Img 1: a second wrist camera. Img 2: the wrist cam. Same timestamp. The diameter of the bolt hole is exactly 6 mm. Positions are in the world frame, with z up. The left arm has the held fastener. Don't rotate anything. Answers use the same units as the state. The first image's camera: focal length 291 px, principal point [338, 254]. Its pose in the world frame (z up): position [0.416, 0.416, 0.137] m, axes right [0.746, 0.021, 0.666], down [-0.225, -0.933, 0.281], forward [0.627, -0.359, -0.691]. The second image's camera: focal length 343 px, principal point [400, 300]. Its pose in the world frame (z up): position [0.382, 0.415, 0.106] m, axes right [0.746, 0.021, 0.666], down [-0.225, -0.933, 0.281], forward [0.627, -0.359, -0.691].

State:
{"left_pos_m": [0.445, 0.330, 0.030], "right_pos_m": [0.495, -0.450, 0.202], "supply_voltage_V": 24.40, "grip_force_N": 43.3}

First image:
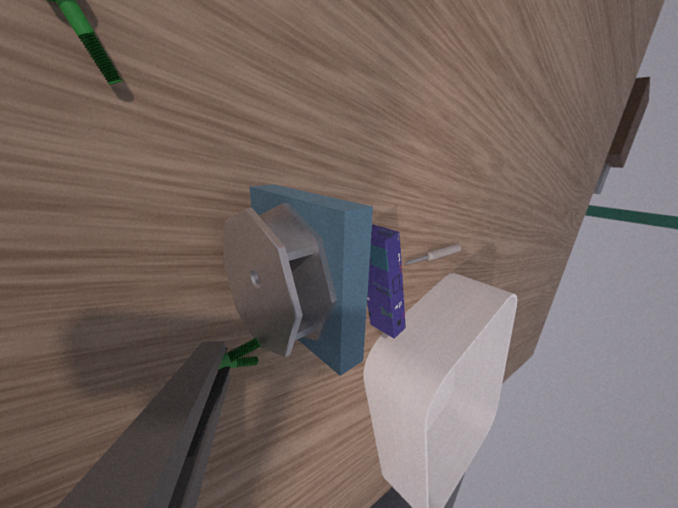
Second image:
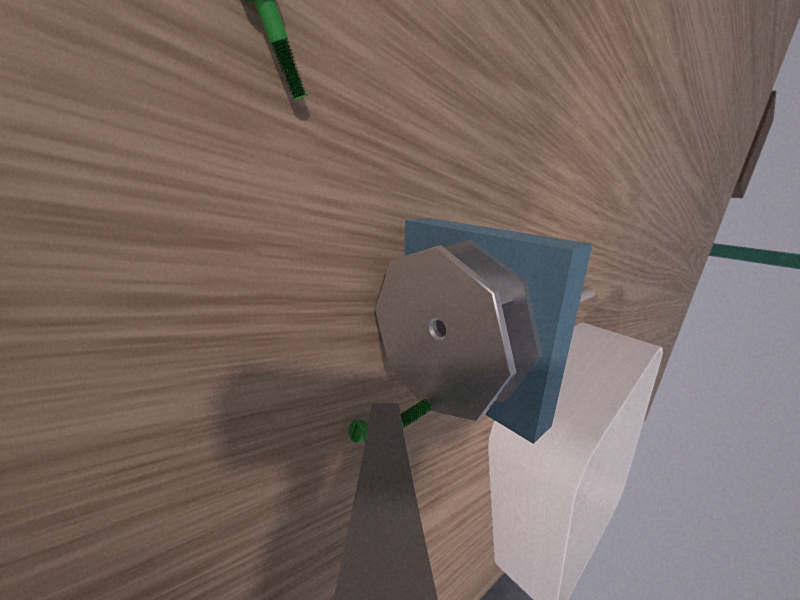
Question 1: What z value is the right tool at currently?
0.202 m
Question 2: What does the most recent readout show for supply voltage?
24.40 V
